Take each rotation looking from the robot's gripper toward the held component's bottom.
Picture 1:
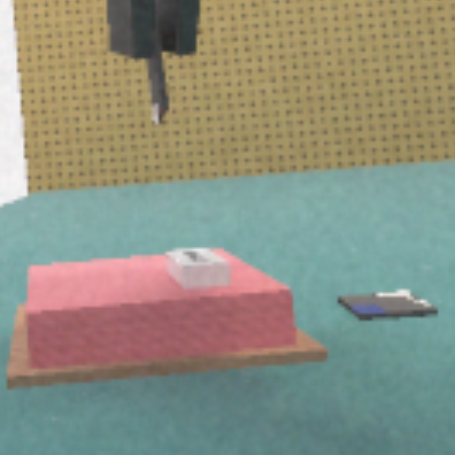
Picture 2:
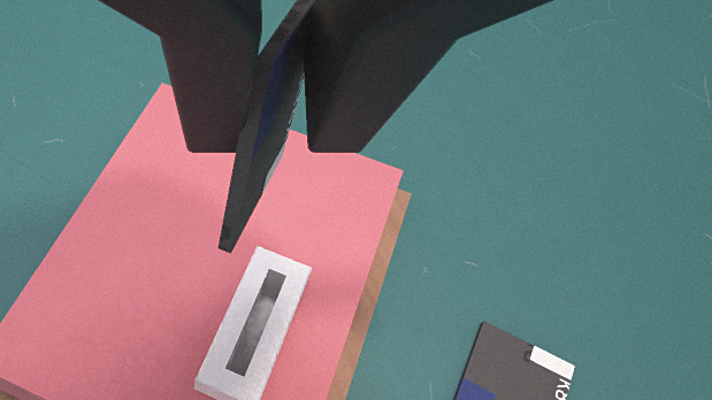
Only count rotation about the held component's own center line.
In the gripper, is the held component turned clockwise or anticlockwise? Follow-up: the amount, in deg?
23.7° clockwise
